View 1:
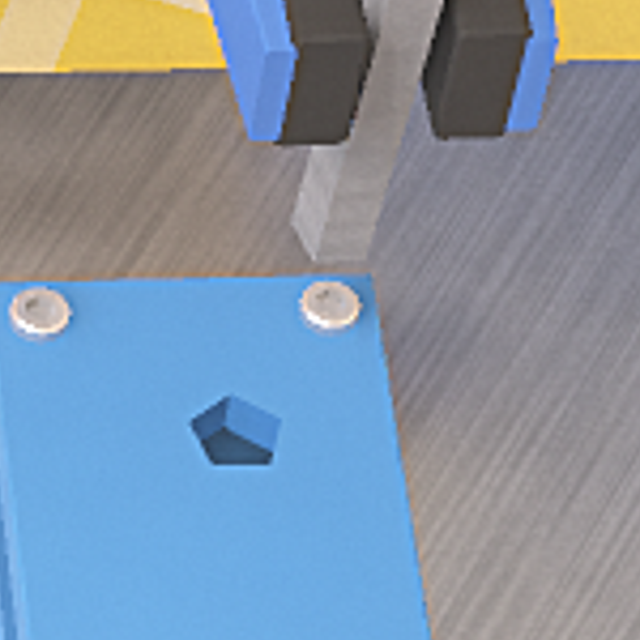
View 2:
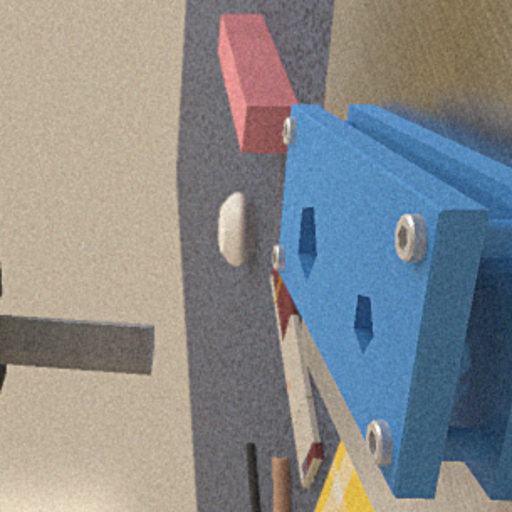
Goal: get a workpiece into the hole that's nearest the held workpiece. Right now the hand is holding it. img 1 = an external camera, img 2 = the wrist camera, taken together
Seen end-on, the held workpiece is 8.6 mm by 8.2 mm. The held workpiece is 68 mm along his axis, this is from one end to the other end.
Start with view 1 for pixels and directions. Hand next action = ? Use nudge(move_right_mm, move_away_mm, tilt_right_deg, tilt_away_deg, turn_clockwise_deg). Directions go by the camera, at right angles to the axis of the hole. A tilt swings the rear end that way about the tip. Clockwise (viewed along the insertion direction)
nudge(-5.2, -1.4, -2, 6, 2)
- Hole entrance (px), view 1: [236, 433]
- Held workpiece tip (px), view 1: [334, 231]
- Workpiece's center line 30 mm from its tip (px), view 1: [383, 64]
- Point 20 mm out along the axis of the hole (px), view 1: [263, 316]
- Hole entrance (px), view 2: [363, 322]
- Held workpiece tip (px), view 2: [152, 348]
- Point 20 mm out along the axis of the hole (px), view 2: [239, 320]
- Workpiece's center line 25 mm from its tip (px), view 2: [6, 338]
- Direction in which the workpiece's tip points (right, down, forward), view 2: [0.99, 0.05, -0.13]
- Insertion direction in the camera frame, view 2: [1.00, 0.01, -0.03]
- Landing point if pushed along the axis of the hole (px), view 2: [359, 351]
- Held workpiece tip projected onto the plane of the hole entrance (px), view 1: [286, 433]
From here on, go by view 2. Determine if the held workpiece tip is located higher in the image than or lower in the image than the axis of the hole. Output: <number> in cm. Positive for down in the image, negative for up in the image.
0.47
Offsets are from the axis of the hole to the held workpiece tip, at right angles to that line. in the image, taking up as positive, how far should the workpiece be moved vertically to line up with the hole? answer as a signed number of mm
+4.7 mm
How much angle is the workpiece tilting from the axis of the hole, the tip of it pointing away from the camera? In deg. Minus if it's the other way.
-5.6
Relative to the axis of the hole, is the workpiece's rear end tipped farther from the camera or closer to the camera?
Farther
